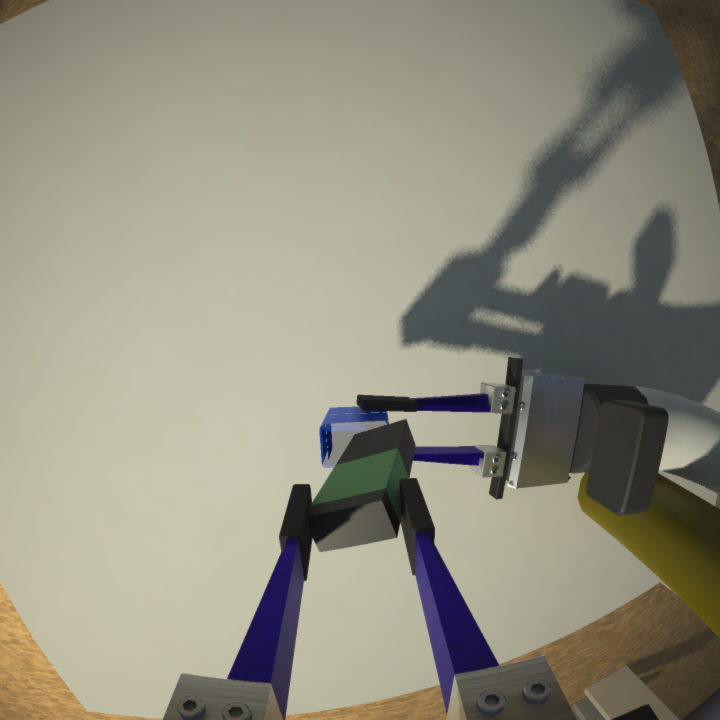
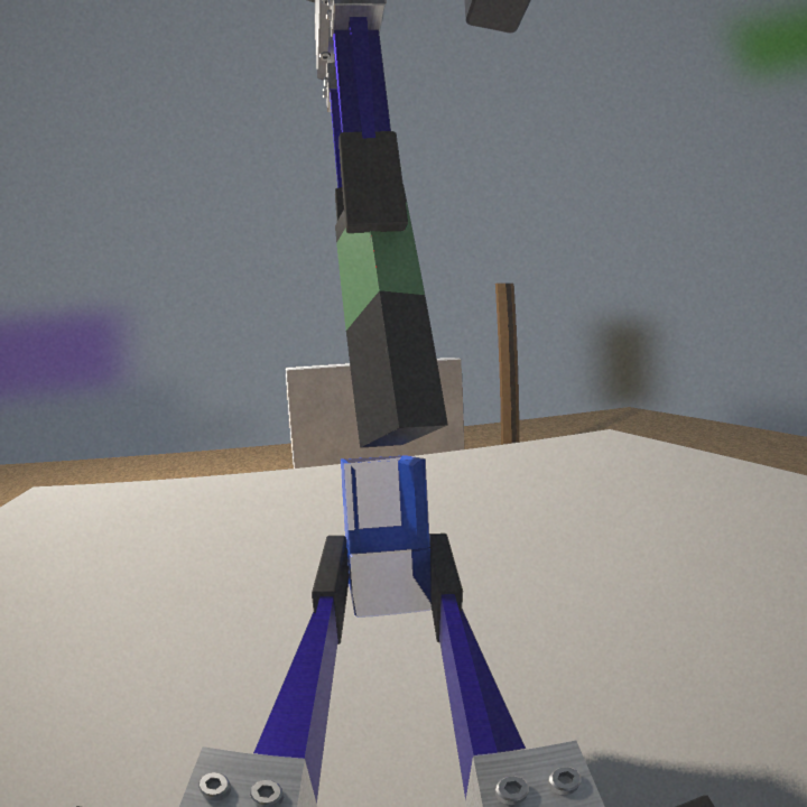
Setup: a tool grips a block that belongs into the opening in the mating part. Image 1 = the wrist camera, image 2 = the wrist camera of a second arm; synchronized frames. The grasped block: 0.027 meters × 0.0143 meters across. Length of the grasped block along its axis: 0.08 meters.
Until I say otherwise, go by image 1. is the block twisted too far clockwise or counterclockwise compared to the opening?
counterclockwise
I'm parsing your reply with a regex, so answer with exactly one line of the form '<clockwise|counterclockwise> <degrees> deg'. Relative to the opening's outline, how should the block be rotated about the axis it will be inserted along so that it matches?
clockwise 18 deg
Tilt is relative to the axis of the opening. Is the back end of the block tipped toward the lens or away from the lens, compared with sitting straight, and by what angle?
Away from the lens, 4°
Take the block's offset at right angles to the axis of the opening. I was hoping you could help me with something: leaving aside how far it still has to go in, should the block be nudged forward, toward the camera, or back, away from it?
back
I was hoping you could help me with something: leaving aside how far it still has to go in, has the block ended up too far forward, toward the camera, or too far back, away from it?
forward
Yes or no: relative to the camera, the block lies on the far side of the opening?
No
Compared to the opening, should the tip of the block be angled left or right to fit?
Left.
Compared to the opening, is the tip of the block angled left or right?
Right.
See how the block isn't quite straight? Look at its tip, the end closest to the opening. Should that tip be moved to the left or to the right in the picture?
Left
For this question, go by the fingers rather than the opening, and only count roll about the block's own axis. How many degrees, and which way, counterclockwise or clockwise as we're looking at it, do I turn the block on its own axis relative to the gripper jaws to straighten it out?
18 degrees clockwise
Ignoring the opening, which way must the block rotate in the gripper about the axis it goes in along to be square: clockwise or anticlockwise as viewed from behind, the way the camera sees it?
clockwise
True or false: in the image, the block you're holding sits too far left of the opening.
False
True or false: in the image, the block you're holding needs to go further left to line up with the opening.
True
